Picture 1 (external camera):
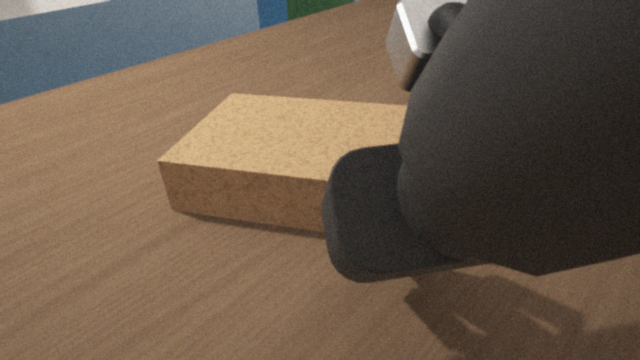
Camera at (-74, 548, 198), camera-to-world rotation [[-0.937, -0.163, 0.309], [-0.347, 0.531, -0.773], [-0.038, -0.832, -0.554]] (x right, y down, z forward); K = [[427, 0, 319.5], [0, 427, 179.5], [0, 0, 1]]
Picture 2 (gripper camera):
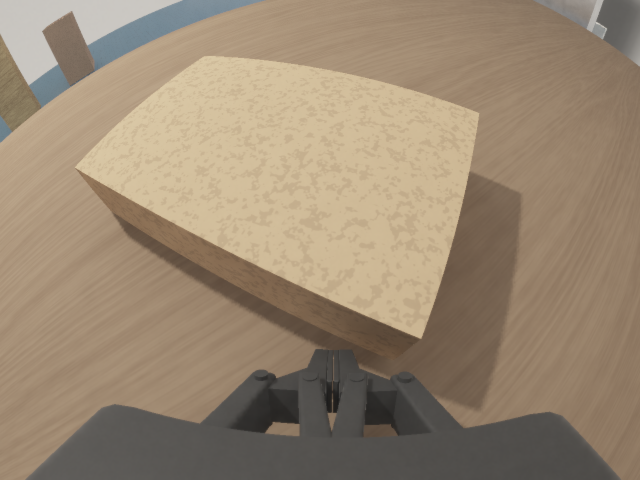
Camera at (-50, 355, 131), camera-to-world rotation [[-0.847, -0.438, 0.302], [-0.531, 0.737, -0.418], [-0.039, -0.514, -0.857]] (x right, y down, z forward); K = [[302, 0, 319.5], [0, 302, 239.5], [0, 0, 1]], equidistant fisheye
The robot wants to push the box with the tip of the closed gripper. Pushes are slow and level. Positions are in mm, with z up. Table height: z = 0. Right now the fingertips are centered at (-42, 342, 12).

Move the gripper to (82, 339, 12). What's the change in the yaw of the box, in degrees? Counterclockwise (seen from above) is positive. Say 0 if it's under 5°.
0

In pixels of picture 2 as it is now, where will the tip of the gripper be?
(143, 224)

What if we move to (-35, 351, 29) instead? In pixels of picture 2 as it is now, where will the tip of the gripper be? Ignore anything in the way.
(301, 371)

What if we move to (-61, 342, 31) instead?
(384, 386)

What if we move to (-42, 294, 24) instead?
(394, 257)
